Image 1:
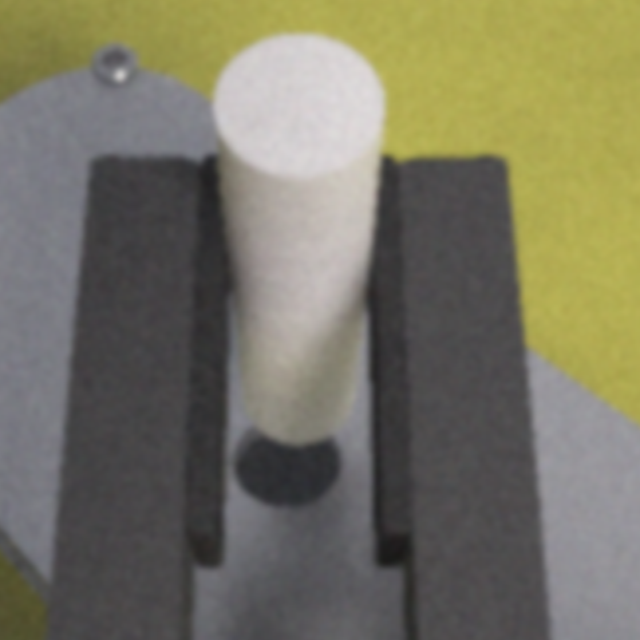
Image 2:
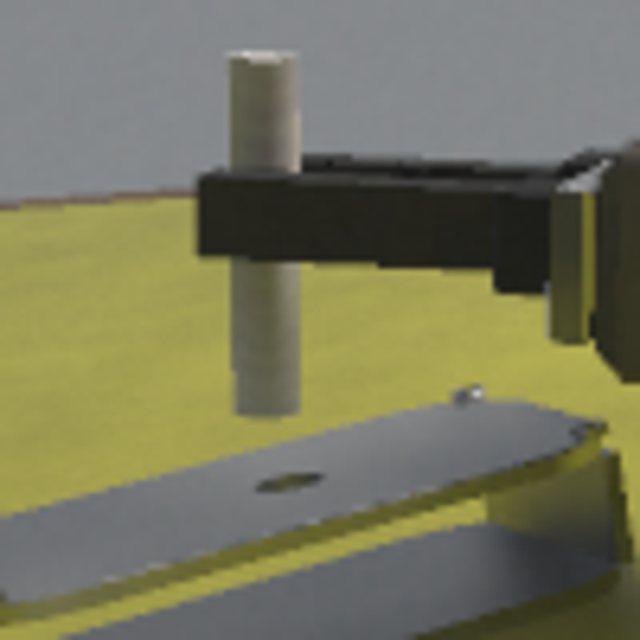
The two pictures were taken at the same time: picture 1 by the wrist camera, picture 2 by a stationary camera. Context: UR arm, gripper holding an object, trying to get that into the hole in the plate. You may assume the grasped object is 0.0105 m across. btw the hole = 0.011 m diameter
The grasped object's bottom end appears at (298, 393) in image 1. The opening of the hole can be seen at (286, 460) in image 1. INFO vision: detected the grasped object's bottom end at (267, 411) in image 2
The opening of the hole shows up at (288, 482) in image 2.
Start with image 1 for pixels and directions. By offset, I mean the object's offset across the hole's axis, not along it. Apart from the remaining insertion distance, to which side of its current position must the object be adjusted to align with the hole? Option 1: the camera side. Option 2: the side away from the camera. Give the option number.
1
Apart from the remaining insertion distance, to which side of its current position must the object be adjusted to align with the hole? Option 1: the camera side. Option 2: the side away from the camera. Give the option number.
1
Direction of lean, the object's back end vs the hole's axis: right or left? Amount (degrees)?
2 degrees right
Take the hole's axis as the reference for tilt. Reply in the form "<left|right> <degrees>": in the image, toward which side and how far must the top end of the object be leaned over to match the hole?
left 2
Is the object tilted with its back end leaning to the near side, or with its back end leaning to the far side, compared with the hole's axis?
near side
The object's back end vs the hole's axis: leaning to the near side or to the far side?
near side
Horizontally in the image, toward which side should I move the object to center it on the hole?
The left.
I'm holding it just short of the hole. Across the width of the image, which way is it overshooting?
To the right.
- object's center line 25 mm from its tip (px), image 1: (298, 294)
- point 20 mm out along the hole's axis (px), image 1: (270, 371)
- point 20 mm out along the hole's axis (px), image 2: (266, 358)
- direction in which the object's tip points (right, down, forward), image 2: [-0.03, 0.99, 0.17]
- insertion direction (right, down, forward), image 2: [0.12, 0.97, 0.21]
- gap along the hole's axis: 11.2 mm
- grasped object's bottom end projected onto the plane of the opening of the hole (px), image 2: (279, 480)
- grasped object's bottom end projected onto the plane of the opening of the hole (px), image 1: (306, 441)
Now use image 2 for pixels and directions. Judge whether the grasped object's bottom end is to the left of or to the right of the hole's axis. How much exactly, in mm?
1.3 mm left
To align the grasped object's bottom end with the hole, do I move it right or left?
right
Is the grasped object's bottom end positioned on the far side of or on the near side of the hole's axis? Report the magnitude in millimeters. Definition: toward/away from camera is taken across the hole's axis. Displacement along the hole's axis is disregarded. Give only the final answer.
2.6 mm to the far side
